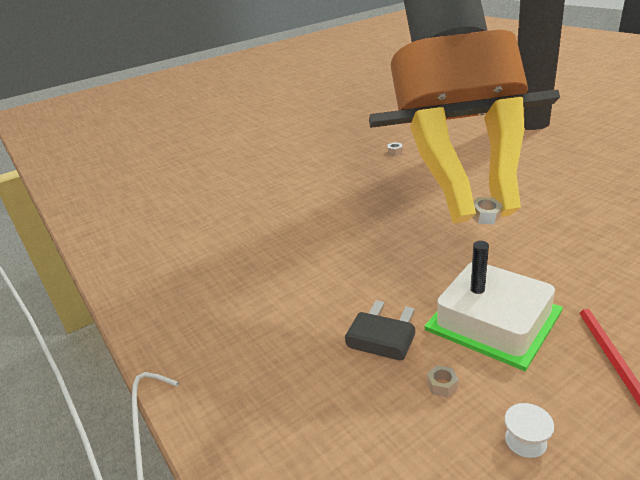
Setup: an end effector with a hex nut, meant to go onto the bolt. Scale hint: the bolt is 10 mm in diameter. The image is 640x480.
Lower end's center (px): [484, 216]
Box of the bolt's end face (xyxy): [473, 240, 489, 248]
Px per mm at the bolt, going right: 1.7
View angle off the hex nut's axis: 55°
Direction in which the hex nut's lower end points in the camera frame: [0.03, 0.77, 0.64]
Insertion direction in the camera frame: [0.10, 0.83, 0.55]
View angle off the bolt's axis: 57°
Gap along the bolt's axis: 22.6 mm
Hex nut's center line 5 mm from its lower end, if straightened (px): [485, 209]
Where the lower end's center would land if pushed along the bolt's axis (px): [482, 247]
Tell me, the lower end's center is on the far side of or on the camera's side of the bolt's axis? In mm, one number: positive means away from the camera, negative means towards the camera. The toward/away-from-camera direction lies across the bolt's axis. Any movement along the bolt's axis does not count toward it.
-3.3
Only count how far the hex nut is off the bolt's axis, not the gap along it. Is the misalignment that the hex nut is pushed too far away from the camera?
No
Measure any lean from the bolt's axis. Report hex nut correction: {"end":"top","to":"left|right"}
{"end":"top","to":"left"}
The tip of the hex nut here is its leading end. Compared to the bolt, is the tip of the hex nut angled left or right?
Left.
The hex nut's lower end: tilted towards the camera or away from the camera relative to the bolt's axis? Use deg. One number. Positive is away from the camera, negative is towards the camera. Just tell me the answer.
+5
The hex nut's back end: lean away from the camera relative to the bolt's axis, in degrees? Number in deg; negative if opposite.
-5
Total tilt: 8°
